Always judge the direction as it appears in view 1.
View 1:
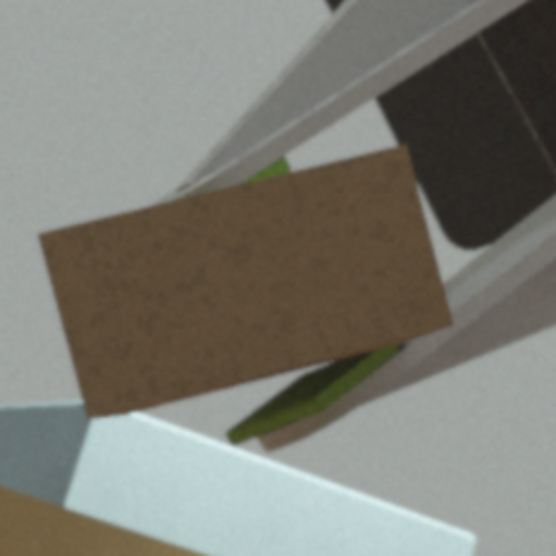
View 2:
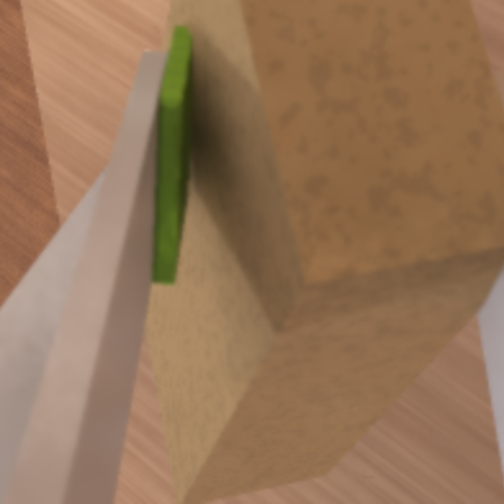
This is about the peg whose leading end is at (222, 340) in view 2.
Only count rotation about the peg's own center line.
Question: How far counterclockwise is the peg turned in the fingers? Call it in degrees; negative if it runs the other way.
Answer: -16

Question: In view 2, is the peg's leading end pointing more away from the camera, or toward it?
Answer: Away
